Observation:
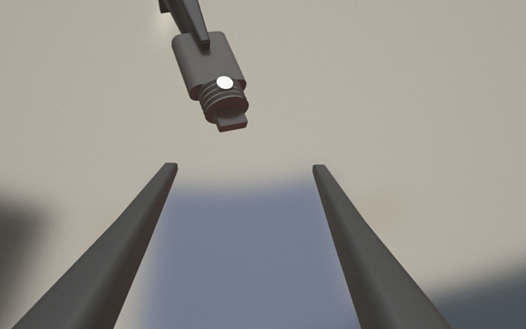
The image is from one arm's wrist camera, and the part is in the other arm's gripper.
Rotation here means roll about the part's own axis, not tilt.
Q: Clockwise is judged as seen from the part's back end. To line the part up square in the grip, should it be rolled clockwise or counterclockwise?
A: clockwise
